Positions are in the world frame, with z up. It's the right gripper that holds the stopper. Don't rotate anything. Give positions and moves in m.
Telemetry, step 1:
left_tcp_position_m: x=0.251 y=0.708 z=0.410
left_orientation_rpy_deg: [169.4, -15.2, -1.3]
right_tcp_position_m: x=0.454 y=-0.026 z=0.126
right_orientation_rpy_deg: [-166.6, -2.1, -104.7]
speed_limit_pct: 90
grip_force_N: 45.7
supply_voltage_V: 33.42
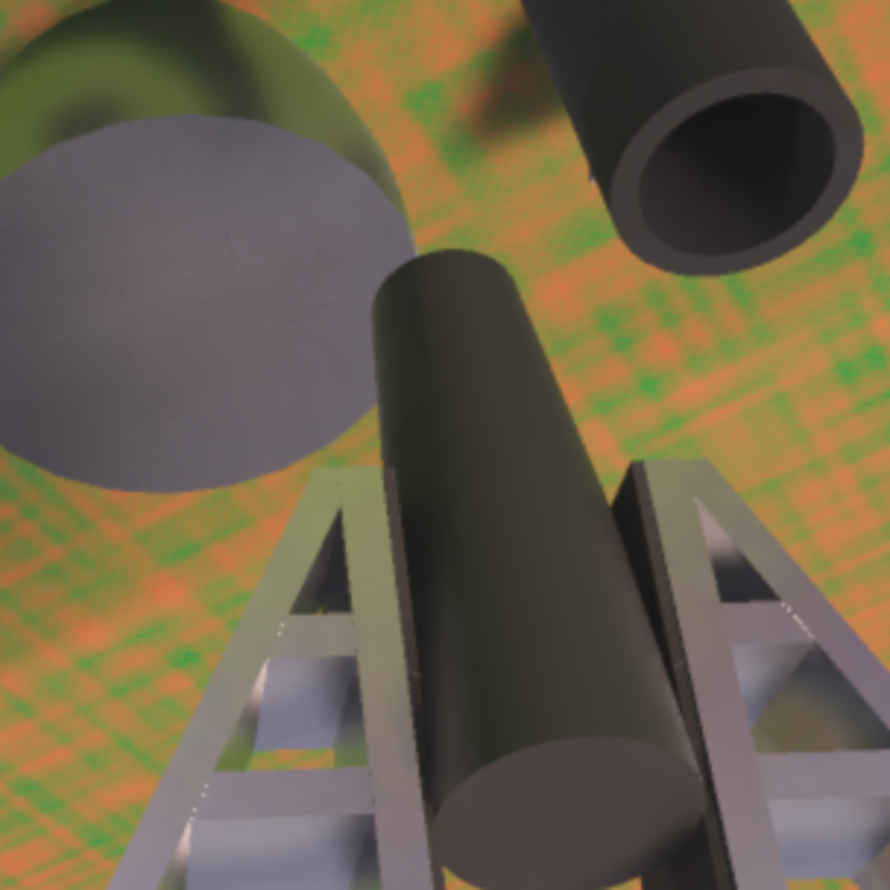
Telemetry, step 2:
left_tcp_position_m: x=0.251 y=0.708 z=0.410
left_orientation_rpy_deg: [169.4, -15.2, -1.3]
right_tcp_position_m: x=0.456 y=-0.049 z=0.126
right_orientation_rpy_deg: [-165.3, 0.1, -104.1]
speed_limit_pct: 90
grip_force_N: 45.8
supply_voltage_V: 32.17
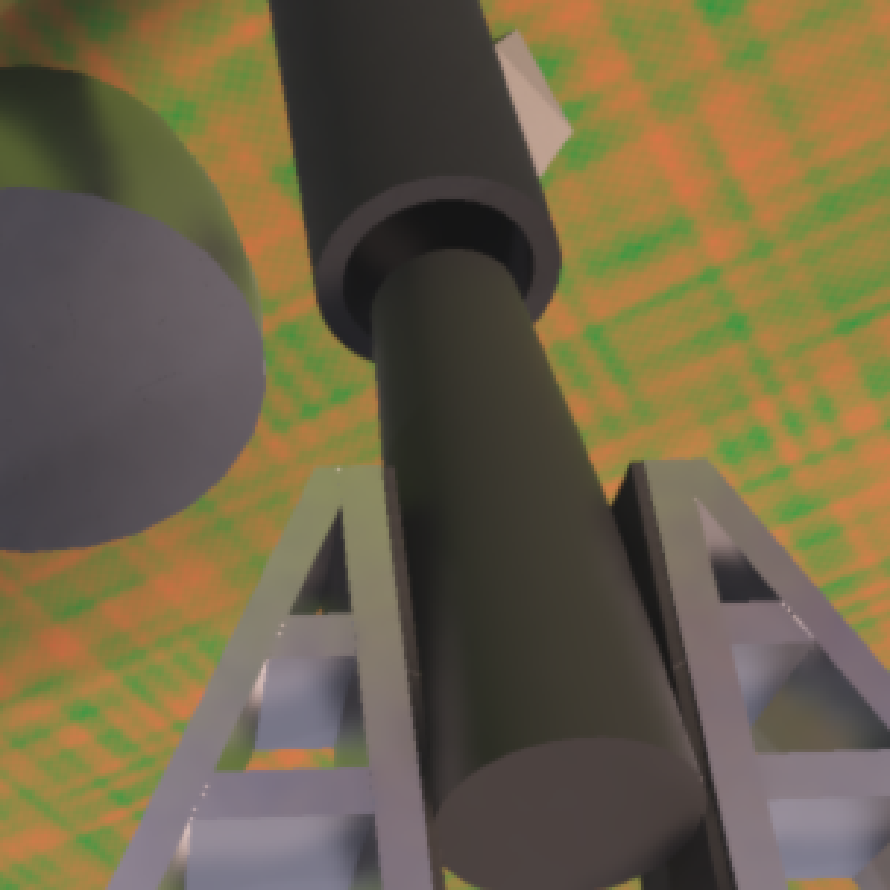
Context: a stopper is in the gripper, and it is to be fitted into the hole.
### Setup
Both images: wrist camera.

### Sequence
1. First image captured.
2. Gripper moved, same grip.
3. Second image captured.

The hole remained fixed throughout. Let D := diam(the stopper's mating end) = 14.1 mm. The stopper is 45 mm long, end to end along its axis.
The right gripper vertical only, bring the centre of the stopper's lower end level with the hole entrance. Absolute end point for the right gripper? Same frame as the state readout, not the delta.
x=0.456 y=-0.049 z=0.122

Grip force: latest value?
45.8 N
